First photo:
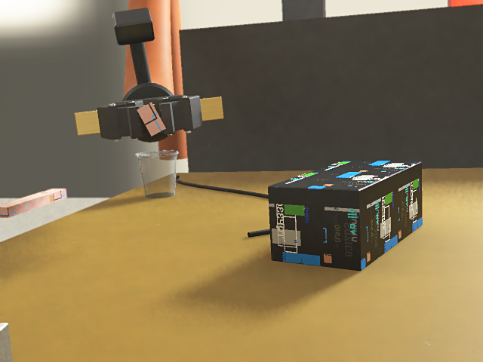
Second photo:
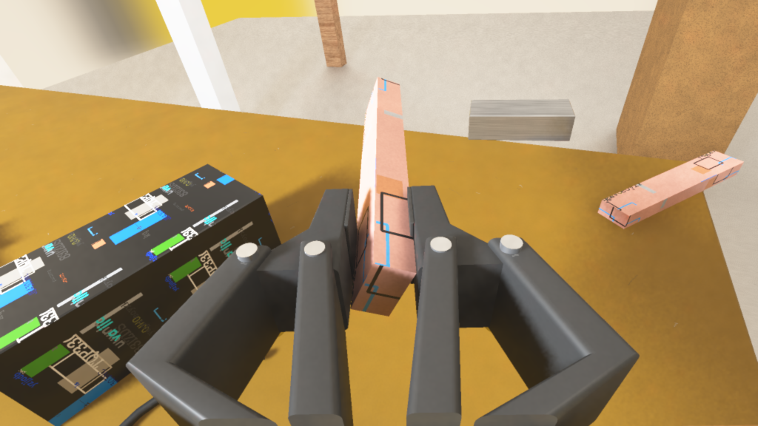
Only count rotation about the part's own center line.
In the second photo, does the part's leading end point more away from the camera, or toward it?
away
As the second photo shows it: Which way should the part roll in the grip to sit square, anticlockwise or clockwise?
anticlockwise
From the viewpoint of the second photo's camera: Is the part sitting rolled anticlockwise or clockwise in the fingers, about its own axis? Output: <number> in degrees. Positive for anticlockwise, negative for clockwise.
-21.7
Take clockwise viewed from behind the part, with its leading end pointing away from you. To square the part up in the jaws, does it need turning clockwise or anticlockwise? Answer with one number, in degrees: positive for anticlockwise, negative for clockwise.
21.7
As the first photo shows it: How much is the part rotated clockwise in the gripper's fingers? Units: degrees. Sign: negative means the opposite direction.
-21.7
